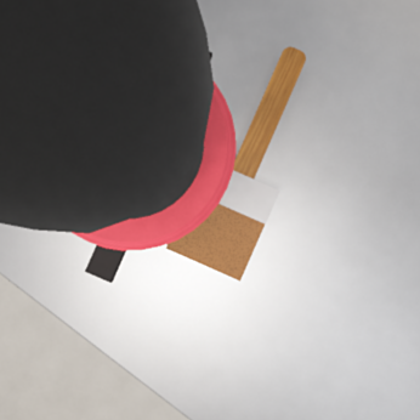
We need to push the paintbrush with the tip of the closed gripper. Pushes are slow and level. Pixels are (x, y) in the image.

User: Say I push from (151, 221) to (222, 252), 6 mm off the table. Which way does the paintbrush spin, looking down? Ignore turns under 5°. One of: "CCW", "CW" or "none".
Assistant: CCW
